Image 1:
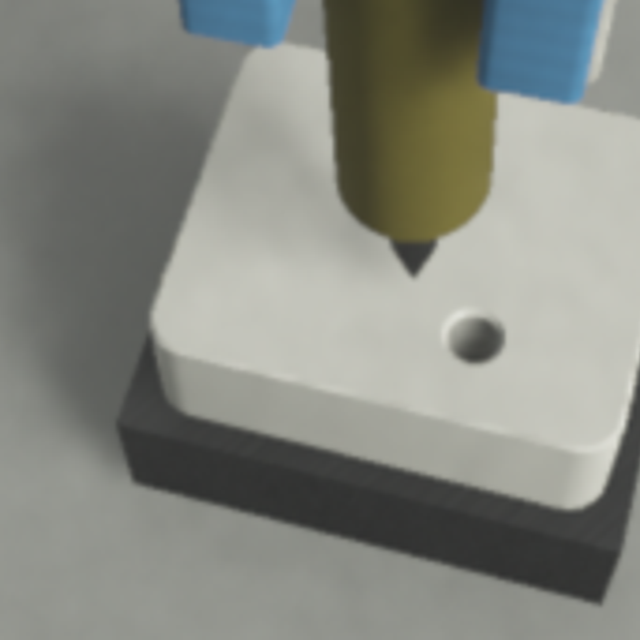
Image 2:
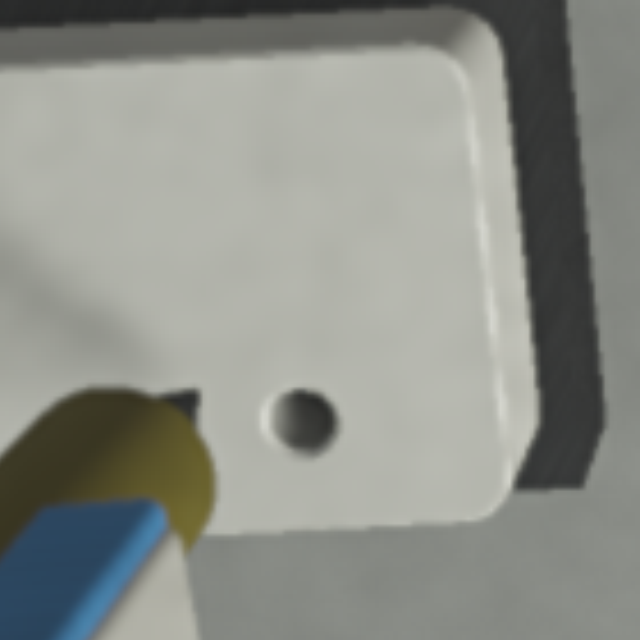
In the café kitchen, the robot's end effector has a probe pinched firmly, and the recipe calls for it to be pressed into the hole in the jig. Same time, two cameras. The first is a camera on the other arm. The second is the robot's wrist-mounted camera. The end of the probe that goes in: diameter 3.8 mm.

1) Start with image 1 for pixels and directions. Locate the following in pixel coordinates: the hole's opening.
[473, 336]

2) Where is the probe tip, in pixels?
[413, 276]

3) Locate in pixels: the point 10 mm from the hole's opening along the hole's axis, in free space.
[481, 278]

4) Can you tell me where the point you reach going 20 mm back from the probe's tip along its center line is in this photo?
[413, 143]

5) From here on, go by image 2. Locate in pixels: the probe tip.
[195, 391]

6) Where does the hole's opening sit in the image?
[300, 422]

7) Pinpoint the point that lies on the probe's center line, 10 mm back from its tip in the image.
[148, 444]

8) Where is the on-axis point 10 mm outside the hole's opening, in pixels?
[264, 475]

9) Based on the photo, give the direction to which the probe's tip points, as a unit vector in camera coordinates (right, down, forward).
[0.00, -0.29, 0.96]

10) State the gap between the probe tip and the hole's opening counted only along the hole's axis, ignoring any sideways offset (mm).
1.9

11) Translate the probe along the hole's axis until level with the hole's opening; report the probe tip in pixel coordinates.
[203, 381]

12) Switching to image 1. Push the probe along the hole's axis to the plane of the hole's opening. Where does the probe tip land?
[413, 287]

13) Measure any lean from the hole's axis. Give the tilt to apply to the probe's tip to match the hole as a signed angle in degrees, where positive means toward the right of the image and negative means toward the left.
-2°

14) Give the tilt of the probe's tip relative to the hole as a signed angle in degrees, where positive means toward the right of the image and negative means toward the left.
+2°

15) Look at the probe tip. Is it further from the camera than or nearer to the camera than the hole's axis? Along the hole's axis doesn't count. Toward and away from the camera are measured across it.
further

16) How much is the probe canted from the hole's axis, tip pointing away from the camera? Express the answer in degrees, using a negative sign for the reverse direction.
0

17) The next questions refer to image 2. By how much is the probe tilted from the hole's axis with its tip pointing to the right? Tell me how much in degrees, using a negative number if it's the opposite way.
+2
